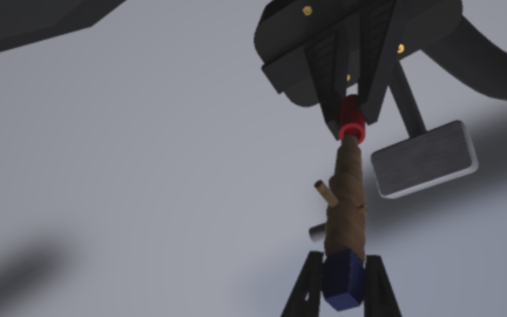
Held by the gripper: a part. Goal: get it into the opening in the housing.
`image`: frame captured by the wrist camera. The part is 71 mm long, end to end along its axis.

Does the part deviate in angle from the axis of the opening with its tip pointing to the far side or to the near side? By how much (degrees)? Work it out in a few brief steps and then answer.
Tip at (349,141)
50 mm back along its center line: (345,246)
If it were straight, that would be at (346,233)
The difference has a component of 13.8 px to the far side
At about 2.31 px/mm, that's 13.8 / 2.31 = 6.0 mm
Its tail end leans asin(6.0 / 50) = 7° that way, so its tip points to the near side
Final answer: near side, 7°
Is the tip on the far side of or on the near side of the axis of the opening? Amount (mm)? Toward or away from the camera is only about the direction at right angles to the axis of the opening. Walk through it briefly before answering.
Tip at (349,141), opening at (352,135)
Gap along the axis ≈ 10.1 mm
Pushed straight in, it lands at (350,127)
Its miss has a component of 7.9 px to the near side
Scale that way ≈ 2.26 px/mm
Offset = 7.9 / 2.26 = 3.5 mm
Final answer: near side, 3.5 mm
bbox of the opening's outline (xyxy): [343, 126, 361, 143]
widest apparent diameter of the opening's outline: 18 px
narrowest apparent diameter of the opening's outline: 16 px
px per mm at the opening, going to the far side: 2.2
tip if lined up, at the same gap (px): (351,149)
